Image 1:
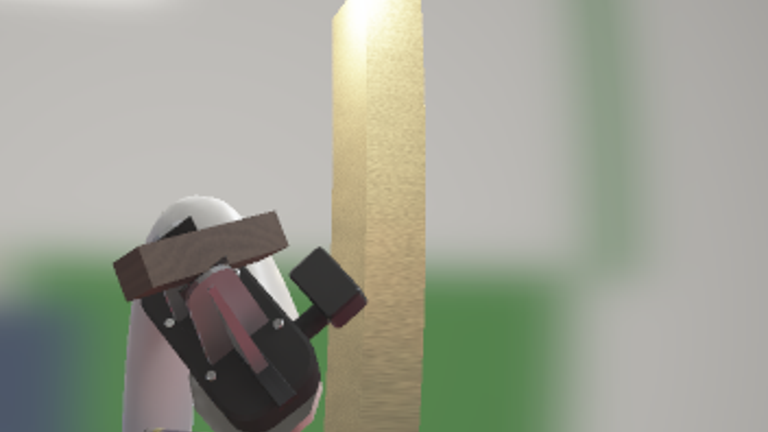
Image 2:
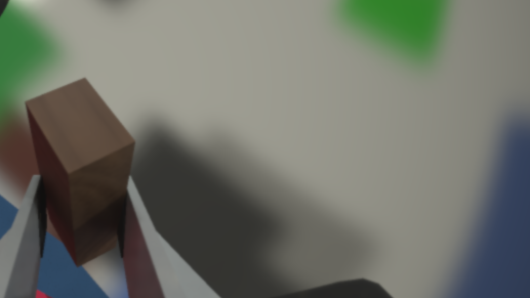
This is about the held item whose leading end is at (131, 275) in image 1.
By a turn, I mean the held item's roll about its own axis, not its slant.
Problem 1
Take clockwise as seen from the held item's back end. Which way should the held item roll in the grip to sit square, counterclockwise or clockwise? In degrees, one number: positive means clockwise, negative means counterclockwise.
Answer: +28.6
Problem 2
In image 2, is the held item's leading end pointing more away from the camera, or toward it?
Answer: Away
